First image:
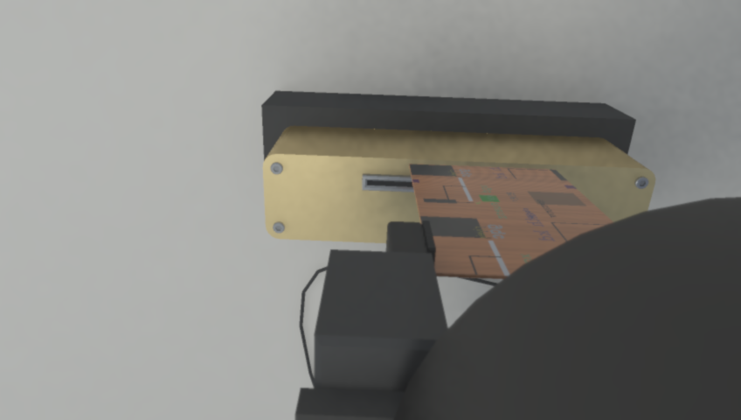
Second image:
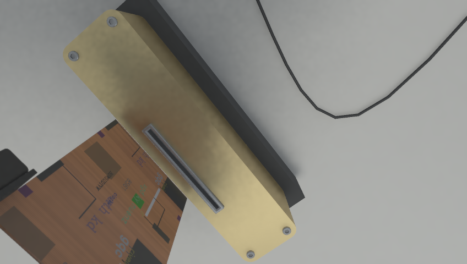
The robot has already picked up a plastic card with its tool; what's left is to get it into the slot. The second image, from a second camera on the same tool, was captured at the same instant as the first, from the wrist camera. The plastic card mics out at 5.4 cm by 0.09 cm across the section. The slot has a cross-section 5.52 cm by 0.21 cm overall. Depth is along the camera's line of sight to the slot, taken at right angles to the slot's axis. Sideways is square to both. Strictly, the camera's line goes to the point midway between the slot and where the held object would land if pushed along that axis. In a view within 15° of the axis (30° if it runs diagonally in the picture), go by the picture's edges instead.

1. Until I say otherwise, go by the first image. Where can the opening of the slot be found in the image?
(439, 186)
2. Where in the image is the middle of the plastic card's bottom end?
(481, 167)
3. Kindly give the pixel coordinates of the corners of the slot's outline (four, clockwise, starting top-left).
(367, 180), (512, 186), (511, 191), (367, 186)
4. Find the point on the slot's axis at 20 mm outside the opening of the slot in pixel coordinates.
(445, 206)
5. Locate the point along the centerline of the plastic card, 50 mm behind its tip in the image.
(515, 218)
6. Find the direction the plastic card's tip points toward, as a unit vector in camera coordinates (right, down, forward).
[0.02, -0.36, 0.93]
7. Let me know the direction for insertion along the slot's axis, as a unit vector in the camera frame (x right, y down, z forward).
[0.02, -0.40, 0.92]
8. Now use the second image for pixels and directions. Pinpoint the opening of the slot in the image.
(184, 171)
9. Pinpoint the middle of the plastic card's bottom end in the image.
(152, 160)
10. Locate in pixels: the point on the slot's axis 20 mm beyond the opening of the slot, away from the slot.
(178, 188)
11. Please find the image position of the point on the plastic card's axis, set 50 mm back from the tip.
(116, 212)
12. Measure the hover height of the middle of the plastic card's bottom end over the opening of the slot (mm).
1.2 mm
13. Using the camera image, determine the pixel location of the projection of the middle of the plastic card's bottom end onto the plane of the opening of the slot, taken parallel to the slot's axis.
(152, 159)
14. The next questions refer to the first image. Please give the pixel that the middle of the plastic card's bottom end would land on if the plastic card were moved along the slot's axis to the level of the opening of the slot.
(481, 166)
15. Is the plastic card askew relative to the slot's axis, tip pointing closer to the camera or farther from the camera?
Farther
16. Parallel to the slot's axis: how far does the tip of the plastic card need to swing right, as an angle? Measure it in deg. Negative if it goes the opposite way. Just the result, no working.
+1.1
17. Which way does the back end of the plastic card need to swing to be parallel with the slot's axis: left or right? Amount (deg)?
Left, 1.1 deg
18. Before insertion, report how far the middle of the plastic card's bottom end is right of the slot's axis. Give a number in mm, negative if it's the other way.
+17.0
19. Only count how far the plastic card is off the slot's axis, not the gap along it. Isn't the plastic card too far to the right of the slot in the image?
Yes
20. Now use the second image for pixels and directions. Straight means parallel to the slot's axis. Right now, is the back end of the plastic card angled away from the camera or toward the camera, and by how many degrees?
Away from the camera, 1.9 degrees
